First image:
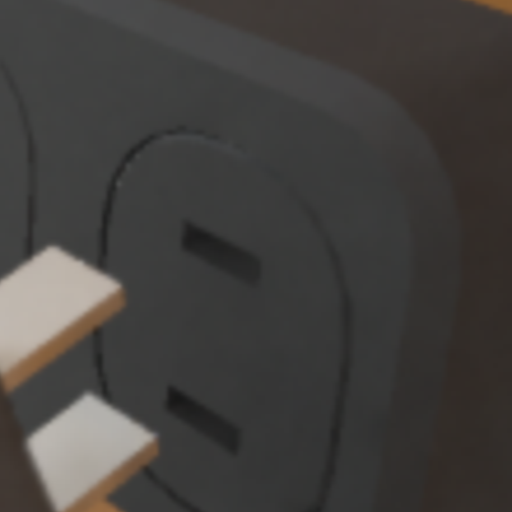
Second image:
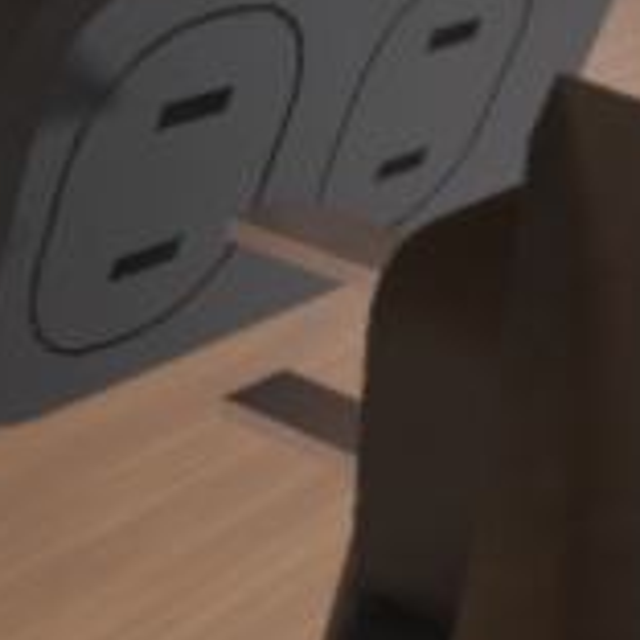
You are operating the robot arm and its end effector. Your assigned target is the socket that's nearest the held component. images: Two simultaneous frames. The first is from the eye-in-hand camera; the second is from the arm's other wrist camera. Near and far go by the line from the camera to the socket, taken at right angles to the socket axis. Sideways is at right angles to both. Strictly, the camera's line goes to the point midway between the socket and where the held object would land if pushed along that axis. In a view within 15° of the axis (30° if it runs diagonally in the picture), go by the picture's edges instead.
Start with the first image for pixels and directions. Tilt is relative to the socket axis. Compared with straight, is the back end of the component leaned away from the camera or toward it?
Away from the camera
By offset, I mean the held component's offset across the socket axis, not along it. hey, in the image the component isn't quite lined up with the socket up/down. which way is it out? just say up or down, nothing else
up
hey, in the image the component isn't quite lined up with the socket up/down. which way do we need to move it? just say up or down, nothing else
down
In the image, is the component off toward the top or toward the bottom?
Top
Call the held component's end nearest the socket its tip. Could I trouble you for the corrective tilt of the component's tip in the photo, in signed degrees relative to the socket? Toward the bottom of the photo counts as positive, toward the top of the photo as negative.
+15°
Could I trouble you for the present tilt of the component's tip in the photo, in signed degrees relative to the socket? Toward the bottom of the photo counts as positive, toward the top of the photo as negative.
-15°
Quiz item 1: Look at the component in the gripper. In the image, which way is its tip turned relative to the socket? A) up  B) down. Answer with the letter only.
A
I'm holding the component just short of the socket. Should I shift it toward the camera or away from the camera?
I should shift it away from the camera.
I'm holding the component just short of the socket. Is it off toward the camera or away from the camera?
It's off toward the camera.
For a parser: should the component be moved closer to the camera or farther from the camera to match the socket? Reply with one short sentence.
It should be moved farther from the camera.
